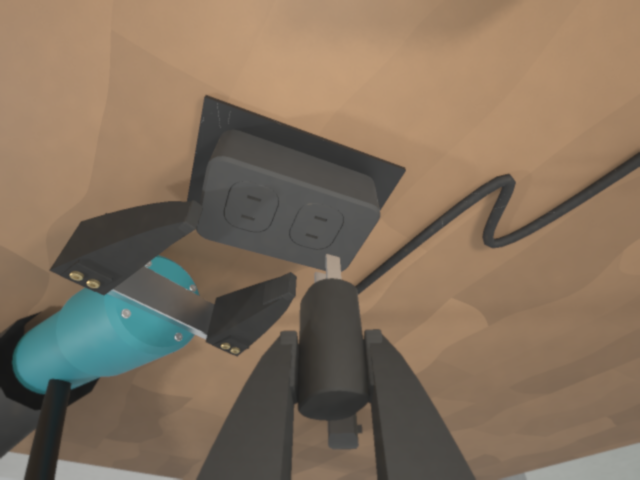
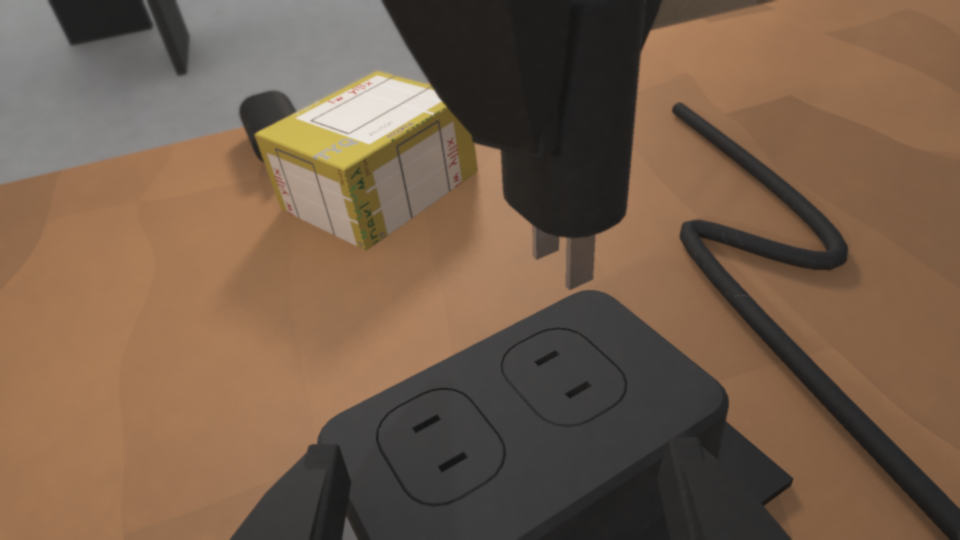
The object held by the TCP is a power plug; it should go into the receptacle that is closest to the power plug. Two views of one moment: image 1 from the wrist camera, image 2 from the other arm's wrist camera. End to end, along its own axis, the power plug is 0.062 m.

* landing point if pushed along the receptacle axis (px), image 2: (565, 356)
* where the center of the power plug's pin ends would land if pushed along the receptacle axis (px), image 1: (326, 224)
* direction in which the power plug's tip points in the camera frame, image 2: [0.07, 0.77, 0.63]
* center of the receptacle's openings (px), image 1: (316, 227)

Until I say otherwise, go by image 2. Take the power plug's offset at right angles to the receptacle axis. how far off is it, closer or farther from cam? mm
farther, 5.5 mm

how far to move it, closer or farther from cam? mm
closer, 5.5 mm
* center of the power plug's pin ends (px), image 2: (562, 269)

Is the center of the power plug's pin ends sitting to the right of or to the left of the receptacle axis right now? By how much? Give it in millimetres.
right, 0.9 mm

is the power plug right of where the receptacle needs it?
yes

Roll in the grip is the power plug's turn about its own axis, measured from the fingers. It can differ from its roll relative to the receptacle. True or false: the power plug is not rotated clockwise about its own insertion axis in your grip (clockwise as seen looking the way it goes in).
False

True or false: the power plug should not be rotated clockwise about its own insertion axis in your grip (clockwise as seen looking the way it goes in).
True

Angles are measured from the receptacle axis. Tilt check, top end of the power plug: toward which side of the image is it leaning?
Right

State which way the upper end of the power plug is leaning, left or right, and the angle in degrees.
Right, 2 degrees
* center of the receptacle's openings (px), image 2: (562, 373)
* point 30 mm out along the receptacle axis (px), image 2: (558, 279)
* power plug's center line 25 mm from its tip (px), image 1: (328, 311)
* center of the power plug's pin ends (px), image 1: (326, 265)

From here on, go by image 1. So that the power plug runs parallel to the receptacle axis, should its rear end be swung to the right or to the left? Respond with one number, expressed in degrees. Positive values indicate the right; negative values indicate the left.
-1

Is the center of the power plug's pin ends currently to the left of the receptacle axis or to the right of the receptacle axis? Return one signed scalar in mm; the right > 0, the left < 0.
+5.1

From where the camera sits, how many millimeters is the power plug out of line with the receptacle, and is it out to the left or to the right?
5.1 mm, to the right
